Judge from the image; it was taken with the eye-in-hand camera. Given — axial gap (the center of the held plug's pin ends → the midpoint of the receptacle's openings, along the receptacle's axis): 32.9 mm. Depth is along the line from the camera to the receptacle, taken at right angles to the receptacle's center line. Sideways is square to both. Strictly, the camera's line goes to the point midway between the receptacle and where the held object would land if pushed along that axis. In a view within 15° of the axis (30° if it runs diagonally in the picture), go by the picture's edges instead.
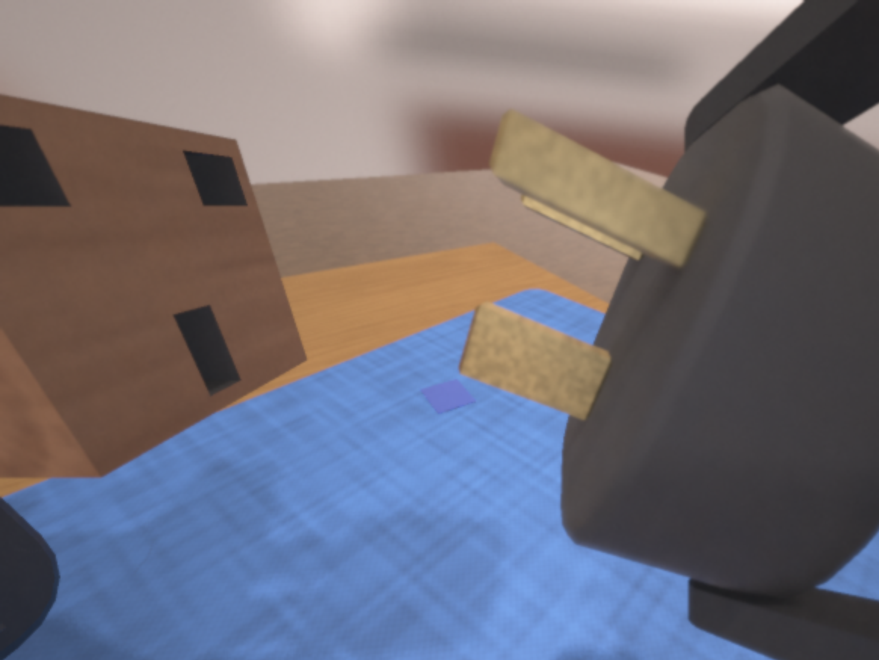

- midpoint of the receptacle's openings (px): (180, 281)
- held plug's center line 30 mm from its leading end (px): (727, 373)
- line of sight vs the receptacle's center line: 50°
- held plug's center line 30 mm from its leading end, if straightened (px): (762, 279)

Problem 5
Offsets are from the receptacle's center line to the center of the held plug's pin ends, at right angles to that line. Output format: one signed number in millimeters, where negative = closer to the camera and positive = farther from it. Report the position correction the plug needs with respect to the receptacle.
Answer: 1.5

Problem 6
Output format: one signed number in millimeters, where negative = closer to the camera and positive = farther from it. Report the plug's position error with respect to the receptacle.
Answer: -1.5

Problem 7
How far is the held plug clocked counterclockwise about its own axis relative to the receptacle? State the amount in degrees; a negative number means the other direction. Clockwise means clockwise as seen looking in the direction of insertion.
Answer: -5

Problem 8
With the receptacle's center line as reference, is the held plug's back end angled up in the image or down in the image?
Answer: down

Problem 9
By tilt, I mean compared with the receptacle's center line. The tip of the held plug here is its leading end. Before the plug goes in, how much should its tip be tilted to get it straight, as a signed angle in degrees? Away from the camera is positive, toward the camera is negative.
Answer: +3°

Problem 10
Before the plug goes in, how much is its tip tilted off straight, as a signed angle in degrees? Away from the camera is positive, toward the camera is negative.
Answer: -3°
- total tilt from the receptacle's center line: 21°
